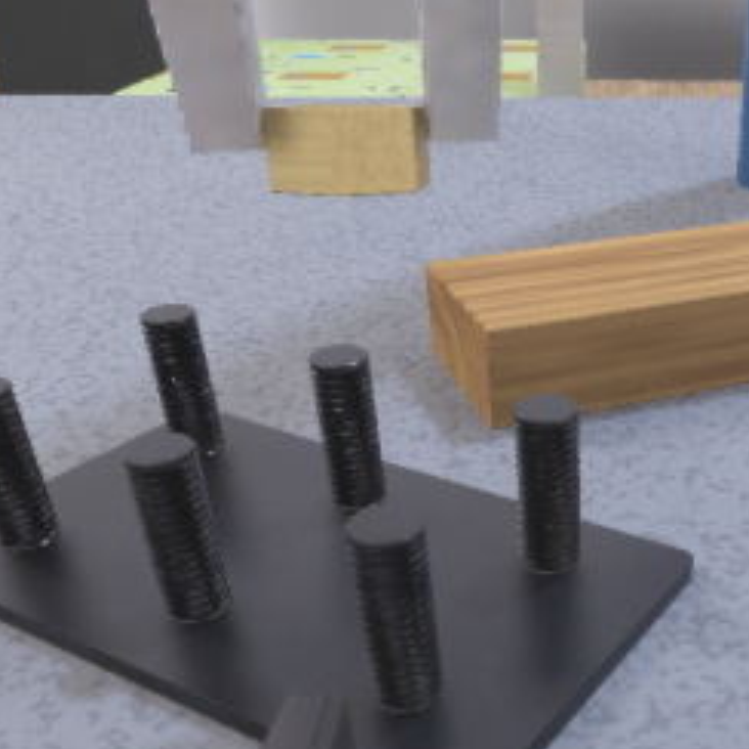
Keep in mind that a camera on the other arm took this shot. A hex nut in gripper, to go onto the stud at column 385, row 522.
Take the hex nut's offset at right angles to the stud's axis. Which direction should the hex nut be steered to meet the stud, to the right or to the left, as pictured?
It should be steered to the left.
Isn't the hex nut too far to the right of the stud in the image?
Yes
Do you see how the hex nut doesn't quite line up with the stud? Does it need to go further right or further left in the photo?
It needs to go further left.
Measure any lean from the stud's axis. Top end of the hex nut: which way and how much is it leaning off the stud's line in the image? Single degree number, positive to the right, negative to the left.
2°
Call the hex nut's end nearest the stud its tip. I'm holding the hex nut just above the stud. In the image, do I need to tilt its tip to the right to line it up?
Yes
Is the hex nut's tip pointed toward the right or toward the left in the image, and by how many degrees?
Toward the left, 2°
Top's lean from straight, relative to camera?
9° away from the camera.
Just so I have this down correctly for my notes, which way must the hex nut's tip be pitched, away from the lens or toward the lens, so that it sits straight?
Away
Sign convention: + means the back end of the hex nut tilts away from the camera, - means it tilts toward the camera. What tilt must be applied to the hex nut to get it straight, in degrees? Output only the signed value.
-9
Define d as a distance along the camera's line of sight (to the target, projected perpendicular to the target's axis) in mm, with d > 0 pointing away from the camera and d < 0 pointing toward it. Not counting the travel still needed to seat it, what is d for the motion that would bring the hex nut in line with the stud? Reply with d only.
-17
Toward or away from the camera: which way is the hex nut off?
Away from the camera
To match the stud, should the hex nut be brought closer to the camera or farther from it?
Closer
